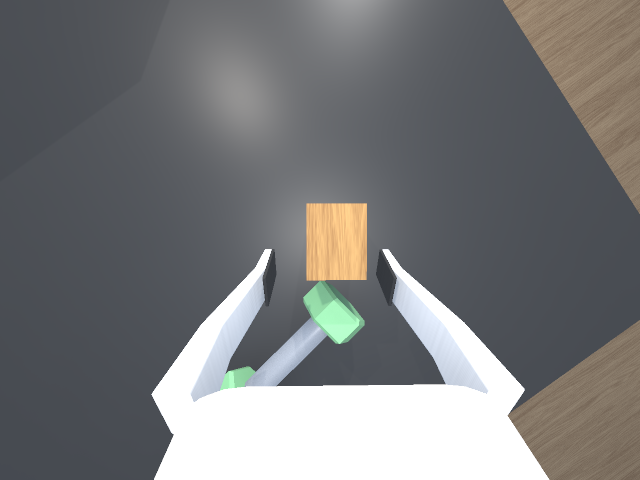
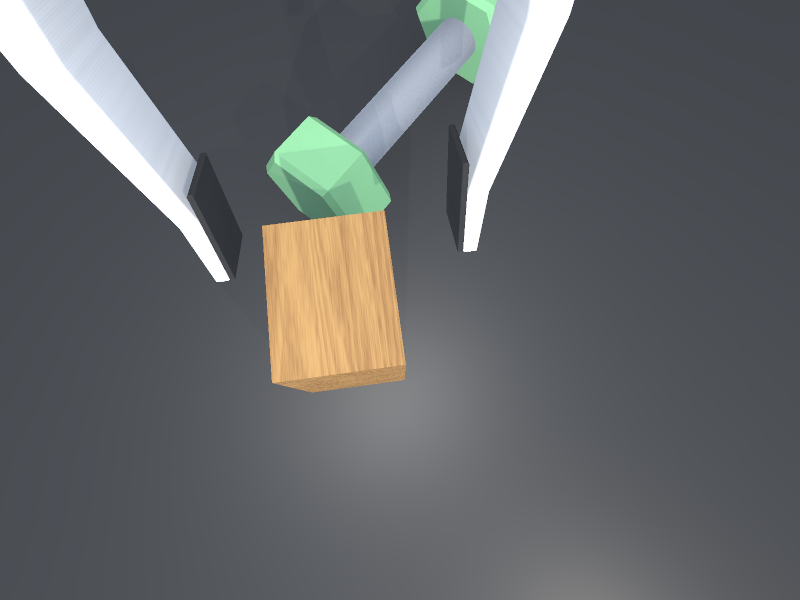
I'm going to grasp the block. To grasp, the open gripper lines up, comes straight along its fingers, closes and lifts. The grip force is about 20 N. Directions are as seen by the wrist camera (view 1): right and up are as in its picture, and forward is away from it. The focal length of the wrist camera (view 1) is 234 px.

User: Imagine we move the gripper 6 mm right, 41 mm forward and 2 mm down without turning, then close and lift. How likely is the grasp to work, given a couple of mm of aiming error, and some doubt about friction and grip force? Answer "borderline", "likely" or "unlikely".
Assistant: likely
